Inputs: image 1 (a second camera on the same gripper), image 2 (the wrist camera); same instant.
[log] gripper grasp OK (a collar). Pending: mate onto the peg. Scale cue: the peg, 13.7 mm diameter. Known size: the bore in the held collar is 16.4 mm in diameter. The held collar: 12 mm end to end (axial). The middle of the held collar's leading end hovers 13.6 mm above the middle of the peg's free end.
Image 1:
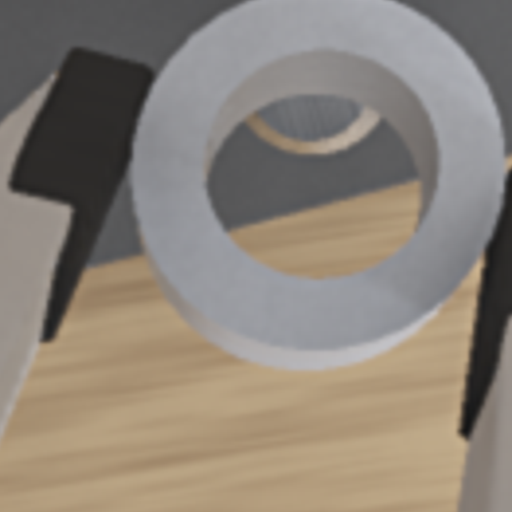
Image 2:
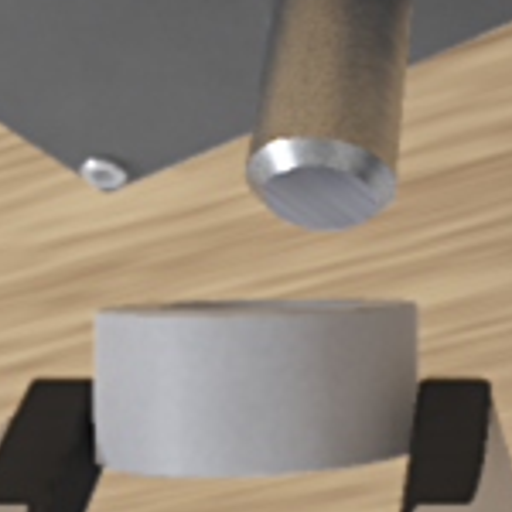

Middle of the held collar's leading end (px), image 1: [314, 196]
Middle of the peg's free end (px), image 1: [309, 83]
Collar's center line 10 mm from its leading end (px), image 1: [322, 167]
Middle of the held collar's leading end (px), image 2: [260, 304]
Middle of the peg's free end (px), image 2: [319, 198]
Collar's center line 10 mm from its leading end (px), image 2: [261, 425]
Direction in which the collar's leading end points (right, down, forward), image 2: [-0.01, -1.00, 0.02]
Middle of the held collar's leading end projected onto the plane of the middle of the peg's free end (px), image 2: [278, 171]
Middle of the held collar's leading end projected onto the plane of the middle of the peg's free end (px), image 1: [329, 139]
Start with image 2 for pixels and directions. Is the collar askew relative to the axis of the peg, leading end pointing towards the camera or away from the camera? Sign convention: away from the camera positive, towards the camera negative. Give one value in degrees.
-33
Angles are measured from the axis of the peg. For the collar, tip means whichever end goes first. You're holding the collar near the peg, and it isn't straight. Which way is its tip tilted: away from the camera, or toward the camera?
toward
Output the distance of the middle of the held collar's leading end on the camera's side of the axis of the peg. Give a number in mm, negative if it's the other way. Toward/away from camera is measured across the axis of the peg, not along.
+3
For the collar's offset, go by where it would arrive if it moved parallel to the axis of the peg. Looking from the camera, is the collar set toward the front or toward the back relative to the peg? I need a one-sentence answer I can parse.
It is set toward the front.
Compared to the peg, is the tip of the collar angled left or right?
Left.
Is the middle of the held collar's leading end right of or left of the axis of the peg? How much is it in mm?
Left, 4 mm
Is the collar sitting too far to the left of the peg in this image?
Yes
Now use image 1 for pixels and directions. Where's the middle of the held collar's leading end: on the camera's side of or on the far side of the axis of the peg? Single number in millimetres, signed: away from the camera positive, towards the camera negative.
+4
